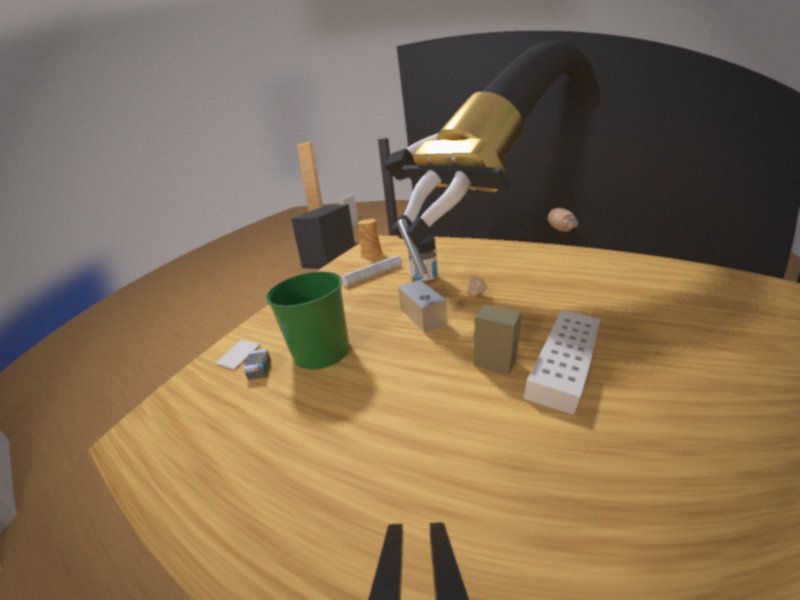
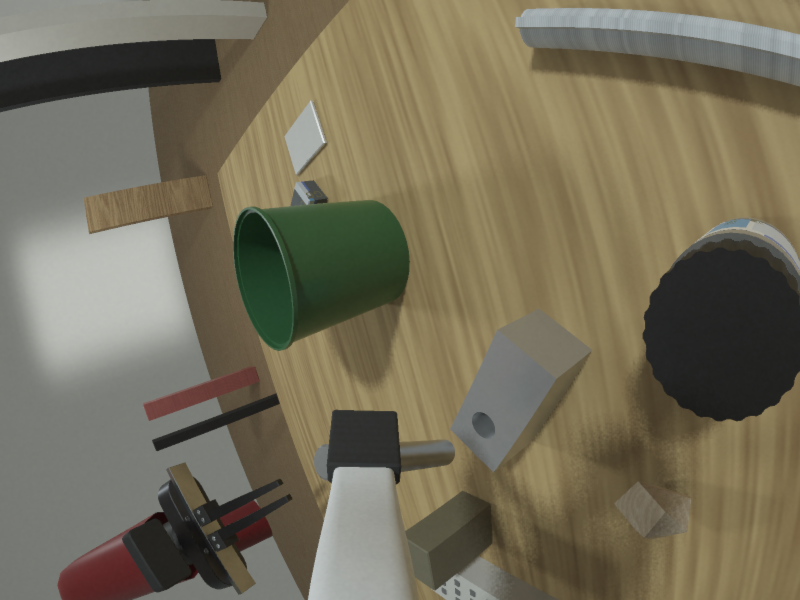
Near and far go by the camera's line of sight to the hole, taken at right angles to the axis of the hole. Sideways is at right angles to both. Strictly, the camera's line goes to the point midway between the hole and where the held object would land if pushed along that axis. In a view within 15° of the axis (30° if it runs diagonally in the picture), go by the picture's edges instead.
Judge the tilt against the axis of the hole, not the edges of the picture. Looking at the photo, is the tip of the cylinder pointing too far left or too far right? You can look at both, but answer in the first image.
It's pointing too far right.
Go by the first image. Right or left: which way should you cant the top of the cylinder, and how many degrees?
Right, 18 degrees
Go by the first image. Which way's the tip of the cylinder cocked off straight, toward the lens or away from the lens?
Toward
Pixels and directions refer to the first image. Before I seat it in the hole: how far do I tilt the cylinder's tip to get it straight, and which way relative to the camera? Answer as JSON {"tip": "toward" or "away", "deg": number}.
{"tip": "away", "deg": 24}
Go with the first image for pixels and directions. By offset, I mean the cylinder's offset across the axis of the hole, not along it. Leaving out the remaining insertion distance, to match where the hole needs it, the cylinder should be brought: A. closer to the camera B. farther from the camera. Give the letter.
A
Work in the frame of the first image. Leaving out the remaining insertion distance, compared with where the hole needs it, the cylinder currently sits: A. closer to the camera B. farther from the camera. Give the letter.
B
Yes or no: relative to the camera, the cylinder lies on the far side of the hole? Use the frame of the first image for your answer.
Yes
